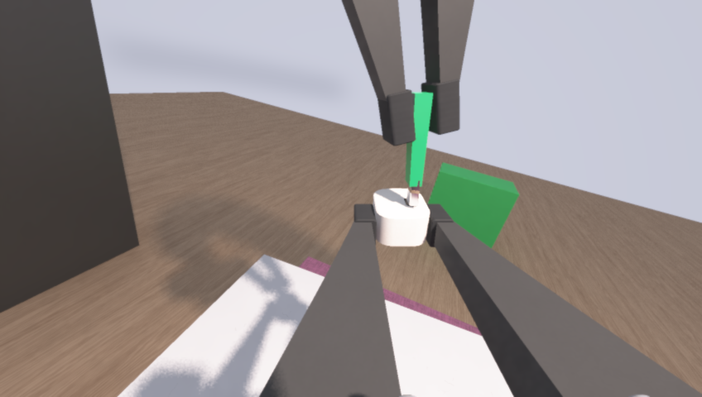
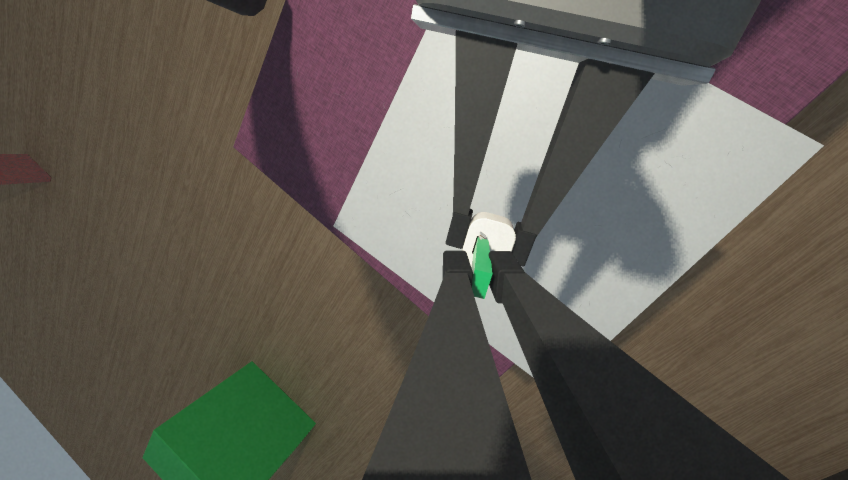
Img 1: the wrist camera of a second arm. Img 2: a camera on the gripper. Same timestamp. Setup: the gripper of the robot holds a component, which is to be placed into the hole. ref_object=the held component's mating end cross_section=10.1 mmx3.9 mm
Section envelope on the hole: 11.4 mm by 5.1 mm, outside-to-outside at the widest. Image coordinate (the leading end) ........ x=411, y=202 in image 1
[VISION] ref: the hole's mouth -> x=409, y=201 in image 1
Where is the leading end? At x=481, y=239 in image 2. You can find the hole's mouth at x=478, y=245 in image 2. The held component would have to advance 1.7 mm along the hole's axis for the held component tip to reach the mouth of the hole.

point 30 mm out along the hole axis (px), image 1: x=416, y=144
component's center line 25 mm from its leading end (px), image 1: x=415, y=153
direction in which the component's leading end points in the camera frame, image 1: [0.02, 0.92, 0.39]
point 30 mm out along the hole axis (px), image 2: x=477, y=266
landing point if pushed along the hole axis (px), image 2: x=481, y=238
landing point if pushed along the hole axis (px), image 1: x=411, y=205
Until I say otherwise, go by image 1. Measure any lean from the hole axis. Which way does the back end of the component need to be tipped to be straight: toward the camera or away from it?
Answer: The back end needs to be tipped toward the camera.
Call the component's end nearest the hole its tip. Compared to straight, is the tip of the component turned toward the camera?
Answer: Yes
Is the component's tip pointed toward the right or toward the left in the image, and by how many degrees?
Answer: Toward the right, 1.7°
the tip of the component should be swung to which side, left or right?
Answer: left
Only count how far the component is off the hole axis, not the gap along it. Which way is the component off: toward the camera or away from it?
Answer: Toward the camera, 4 mm.
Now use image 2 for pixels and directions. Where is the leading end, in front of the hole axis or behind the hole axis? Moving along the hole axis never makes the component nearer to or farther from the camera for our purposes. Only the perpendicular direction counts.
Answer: in front
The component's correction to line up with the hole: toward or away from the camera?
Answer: Away
